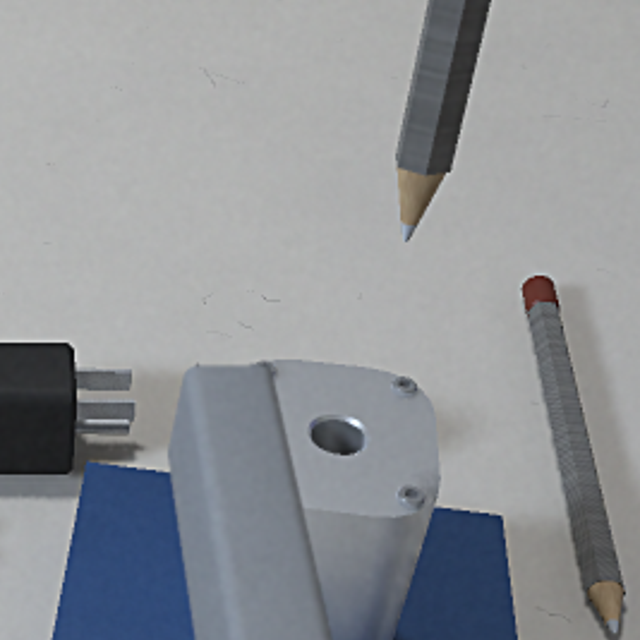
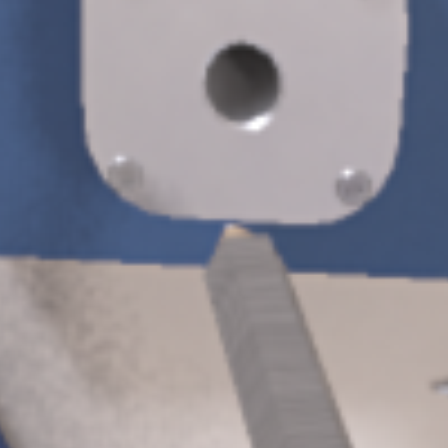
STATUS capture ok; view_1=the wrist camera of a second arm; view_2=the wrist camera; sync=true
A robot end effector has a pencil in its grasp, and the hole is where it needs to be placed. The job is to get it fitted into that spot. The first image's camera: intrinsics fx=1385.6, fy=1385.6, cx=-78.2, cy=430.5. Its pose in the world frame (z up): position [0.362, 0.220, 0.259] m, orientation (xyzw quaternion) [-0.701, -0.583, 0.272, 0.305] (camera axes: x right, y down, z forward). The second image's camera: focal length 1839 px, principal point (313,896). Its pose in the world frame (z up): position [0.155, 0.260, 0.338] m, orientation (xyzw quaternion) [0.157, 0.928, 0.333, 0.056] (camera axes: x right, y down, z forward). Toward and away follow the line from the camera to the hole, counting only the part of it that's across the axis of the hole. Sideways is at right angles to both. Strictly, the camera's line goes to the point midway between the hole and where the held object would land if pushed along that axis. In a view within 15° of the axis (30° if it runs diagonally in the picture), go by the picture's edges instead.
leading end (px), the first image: (405,240)
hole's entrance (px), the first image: (338,434)
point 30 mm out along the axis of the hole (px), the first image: (369,302)
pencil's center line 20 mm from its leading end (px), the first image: (431,123)
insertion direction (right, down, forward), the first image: [0.03, 0.75, 0.66]
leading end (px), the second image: (230,228)
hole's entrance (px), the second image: (242,85)
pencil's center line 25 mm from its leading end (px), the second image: (259,316)
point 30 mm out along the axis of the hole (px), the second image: (234,160)
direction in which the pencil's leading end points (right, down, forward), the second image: [-0.15, -0.64, 0.75]
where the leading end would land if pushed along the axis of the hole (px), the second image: (242,111)
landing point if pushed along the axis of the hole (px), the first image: (357,436)

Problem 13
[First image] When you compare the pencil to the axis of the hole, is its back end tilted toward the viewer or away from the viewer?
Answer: away
